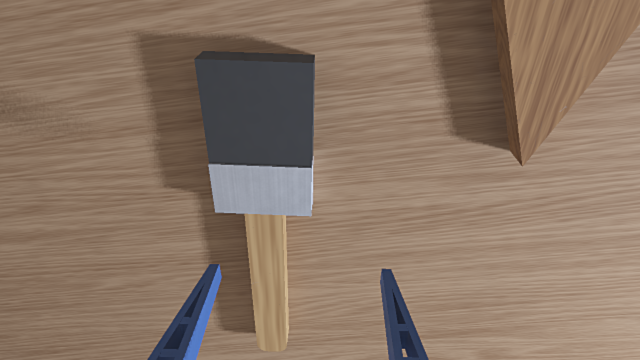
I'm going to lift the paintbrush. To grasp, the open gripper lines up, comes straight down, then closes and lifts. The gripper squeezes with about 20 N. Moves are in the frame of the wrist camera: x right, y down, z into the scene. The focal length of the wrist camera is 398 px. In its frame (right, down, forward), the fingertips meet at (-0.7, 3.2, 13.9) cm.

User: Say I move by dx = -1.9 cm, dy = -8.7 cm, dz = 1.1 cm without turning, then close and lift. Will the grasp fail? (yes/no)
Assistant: yes

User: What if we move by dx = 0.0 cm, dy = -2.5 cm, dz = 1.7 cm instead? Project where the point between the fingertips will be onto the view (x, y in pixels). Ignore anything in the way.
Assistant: (302, 199)

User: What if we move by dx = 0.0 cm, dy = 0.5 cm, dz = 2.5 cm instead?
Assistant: (303, 271)
